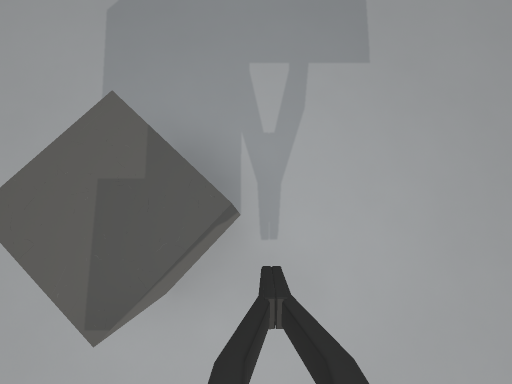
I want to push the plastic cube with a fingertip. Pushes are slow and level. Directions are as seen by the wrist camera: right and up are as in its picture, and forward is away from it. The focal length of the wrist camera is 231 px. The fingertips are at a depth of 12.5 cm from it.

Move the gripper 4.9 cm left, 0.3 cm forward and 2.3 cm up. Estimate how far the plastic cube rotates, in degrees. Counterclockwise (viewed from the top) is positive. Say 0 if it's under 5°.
0

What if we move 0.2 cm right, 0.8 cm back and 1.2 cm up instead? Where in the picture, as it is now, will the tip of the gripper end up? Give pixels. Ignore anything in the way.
[276, 260]
